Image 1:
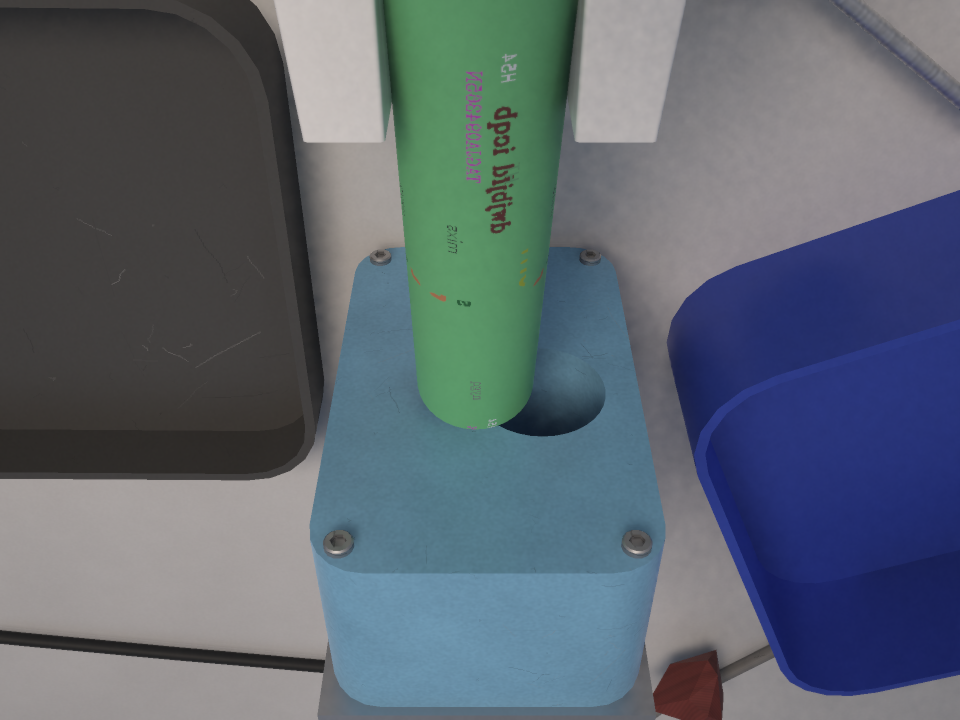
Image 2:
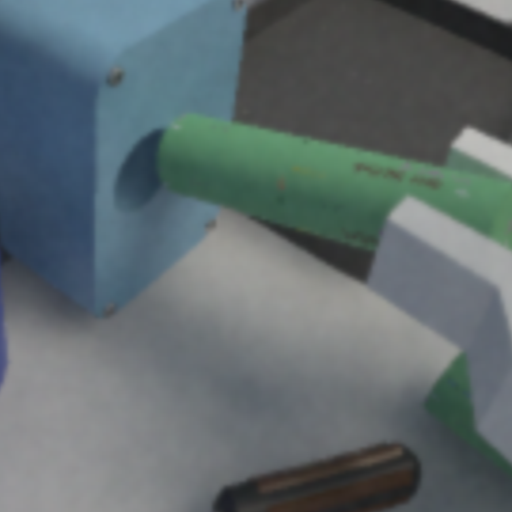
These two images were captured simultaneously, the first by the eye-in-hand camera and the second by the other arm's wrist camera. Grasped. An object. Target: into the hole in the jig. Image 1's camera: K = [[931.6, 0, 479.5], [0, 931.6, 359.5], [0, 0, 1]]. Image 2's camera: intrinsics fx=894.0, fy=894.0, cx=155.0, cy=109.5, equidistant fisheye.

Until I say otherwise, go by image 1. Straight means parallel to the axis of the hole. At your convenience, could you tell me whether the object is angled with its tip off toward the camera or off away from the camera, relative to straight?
Away

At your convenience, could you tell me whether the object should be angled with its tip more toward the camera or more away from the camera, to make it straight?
Toward

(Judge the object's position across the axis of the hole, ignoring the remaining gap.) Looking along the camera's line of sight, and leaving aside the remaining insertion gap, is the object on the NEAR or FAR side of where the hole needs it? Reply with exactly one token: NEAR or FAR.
NEAR

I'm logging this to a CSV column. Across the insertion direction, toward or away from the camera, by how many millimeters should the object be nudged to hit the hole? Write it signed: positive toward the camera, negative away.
-1

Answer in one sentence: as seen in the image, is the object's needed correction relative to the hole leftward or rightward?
Its needed correction is rightward.

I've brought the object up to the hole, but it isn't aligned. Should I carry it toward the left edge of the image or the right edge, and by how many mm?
The right edge, 13 mm
